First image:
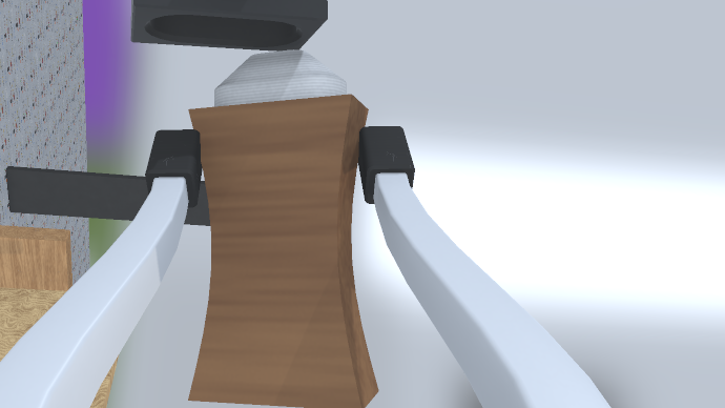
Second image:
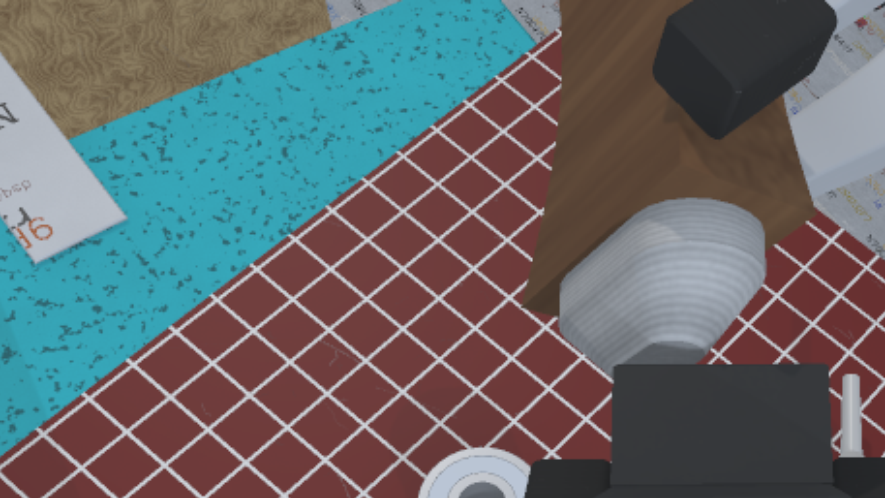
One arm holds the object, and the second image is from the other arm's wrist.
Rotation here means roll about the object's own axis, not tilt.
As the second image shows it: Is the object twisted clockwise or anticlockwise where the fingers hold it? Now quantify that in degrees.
Clockwise, 19°
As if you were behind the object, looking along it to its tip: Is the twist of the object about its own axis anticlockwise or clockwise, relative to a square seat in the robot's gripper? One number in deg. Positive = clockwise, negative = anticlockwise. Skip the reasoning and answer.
-19
